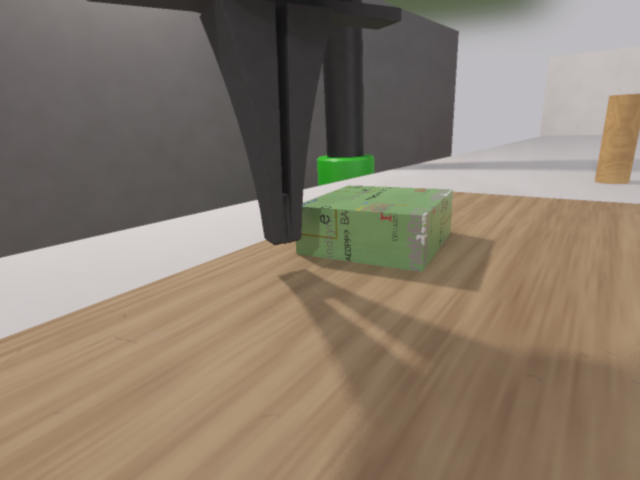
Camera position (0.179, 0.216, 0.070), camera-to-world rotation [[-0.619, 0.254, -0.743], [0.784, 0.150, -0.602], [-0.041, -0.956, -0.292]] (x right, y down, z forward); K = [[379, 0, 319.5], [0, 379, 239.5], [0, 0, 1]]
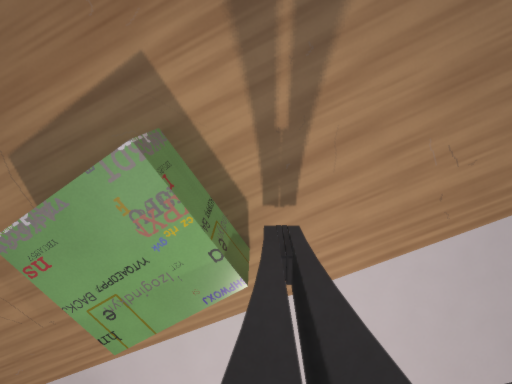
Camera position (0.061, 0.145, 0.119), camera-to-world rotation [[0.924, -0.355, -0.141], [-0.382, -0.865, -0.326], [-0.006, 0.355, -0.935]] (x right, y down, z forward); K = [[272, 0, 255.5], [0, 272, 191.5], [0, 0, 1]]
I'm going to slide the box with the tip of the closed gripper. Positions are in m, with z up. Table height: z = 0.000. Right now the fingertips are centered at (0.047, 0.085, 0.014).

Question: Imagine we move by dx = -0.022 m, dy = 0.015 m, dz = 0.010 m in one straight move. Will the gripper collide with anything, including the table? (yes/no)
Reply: yes

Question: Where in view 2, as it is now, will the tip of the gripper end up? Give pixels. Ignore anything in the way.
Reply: (217, 236)
